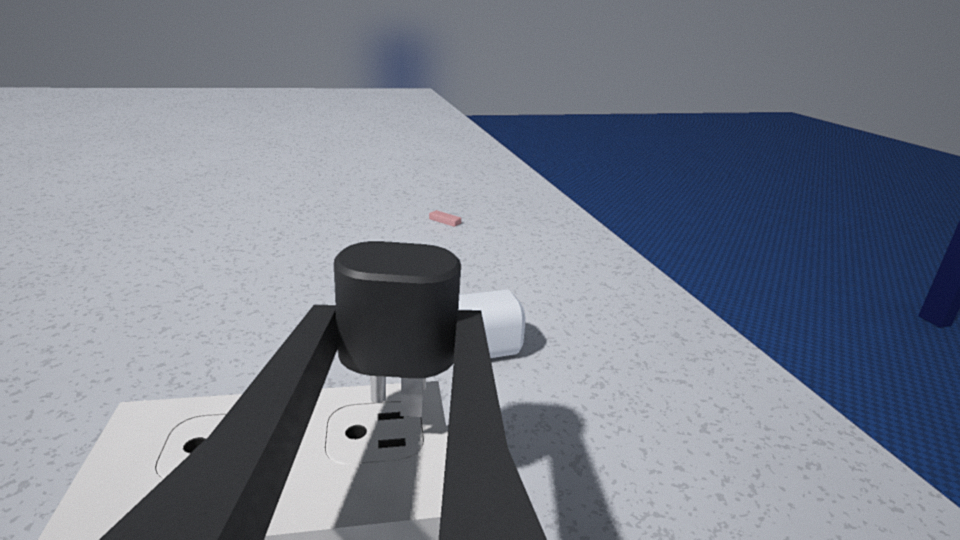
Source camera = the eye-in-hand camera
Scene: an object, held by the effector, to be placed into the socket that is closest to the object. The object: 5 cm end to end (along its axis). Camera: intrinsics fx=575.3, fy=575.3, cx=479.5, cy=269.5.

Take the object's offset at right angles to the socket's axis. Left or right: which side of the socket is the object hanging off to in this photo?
right
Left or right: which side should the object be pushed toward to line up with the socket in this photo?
left
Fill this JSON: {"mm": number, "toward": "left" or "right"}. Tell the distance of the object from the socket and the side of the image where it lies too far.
{"mm": 7.2, "toward": "right"}
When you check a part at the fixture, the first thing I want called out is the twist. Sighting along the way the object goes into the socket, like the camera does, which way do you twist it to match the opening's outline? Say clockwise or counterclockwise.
counterclockwise
